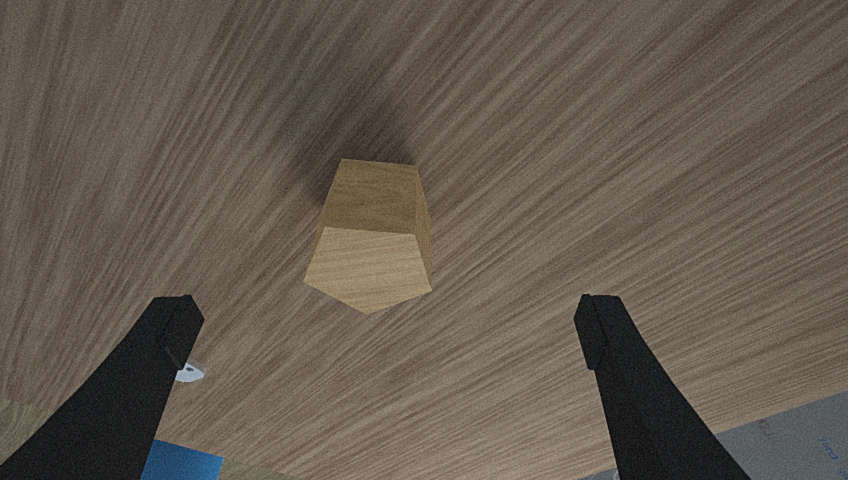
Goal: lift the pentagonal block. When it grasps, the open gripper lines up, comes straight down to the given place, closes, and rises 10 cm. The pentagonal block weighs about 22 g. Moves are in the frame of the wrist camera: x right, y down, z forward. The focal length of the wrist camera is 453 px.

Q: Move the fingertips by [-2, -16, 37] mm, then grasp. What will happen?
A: It's held firmly, and lifts cleanly.

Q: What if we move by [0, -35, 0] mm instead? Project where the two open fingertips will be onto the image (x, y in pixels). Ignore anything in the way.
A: [199, 163] and [576, 161]

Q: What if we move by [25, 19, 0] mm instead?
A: [301, 384] and [679, 384]

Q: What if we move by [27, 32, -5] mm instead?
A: [305, 445] and [703, 446]

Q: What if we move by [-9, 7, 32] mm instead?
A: [221, 314] and [515, 314]

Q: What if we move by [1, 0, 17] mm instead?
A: [230, 297] and [558, 296]

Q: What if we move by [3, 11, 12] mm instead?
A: [233, 339] and [573, 338]

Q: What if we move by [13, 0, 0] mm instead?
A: [251, 306] and [629, 305]

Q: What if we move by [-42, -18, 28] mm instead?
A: [105, 234] and [407, 233]
